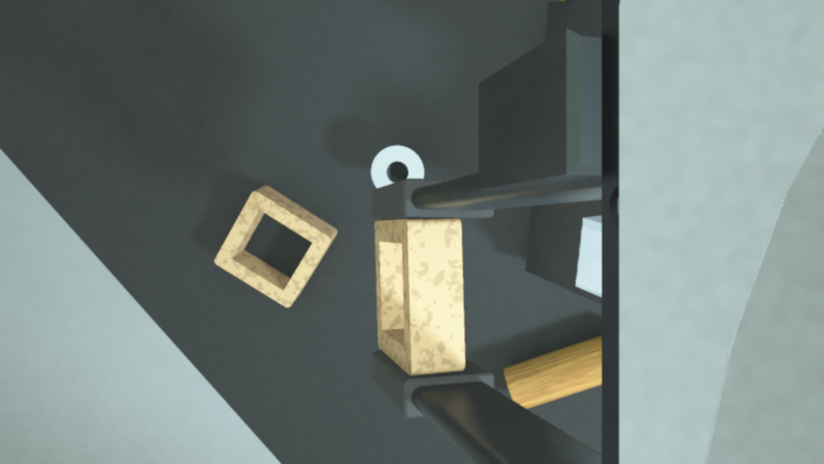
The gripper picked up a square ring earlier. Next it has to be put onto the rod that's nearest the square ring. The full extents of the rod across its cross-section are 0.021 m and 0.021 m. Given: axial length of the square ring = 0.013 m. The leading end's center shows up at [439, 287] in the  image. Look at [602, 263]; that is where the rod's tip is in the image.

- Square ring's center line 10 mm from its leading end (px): [402, 289]
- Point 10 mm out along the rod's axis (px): [576, 268]
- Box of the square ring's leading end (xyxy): [418, 217, 465, 372]
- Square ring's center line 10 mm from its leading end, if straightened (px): [405, 293]

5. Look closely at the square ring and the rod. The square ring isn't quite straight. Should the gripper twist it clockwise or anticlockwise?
clockwise

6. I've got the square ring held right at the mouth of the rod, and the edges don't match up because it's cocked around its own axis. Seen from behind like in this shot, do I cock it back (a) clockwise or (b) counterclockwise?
a

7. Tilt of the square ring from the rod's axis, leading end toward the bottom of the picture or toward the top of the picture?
Down

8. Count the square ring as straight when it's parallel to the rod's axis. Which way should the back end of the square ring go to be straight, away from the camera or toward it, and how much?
Toward the camera, 13 degrees.

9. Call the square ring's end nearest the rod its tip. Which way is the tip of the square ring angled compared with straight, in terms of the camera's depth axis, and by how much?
Toward the camera, 13°

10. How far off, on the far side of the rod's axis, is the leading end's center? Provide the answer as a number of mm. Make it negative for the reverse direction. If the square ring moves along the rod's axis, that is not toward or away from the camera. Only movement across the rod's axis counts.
+13.3

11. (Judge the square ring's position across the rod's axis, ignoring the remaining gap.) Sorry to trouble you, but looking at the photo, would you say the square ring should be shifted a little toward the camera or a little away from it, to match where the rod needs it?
toward
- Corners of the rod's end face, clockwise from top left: [582, 226], [631, 242], [623, 302], [576, 282]
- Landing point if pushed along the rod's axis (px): [567, 263]
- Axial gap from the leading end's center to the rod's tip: 45.5 mm
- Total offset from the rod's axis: 13.4 mm
